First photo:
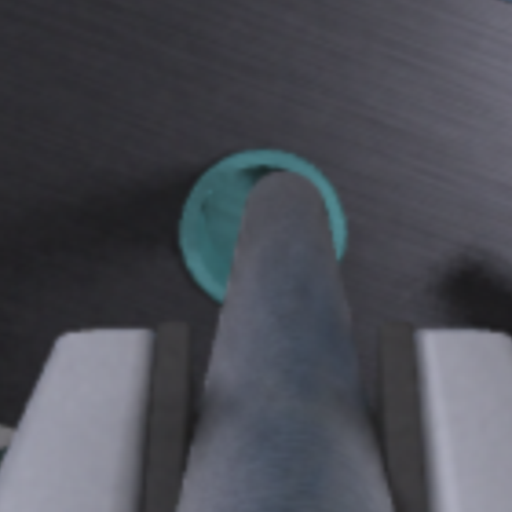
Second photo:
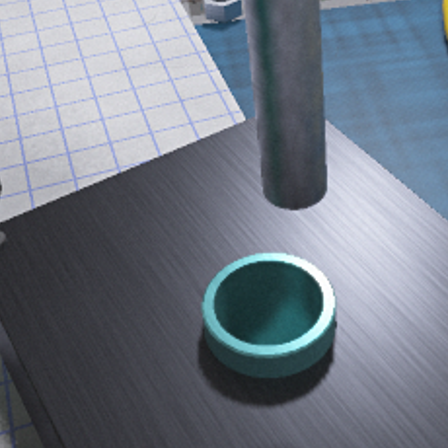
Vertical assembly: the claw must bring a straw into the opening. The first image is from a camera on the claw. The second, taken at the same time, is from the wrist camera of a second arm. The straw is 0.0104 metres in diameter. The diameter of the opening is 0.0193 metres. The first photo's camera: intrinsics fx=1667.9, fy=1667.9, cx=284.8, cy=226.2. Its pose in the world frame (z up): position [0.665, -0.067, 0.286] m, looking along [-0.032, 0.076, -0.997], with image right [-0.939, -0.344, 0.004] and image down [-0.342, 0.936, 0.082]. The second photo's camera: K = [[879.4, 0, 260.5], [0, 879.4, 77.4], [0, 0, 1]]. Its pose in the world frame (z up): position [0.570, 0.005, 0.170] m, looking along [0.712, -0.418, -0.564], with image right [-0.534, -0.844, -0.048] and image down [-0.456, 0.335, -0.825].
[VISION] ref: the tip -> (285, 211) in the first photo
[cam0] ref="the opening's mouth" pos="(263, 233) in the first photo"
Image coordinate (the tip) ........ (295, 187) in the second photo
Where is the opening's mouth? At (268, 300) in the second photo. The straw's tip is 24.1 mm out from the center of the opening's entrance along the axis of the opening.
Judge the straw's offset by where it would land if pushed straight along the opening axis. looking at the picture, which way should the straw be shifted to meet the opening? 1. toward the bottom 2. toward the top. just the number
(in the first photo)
1
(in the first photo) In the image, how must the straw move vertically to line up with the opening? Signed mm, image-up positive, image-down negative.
-5 mm
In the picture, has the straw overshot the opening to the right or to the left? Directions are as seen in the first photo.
It has overshot to the right.
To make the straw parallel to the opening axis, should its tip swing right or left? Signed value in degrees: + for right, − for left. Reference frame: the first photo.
0
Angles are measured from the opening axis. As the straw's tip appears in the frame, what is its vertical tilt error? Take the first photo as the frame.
Tip tilted up
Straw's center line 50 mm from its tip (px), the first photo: (285, 270)
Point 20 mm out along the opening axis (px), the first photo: (262, 246)
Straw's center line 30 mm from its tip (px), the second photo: (283, 29)
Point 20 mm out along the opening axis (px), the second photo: (263, 215)
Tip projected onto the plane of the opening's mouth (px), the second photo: (298, 290)
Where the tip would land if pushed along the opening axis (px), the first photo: (284, 199)
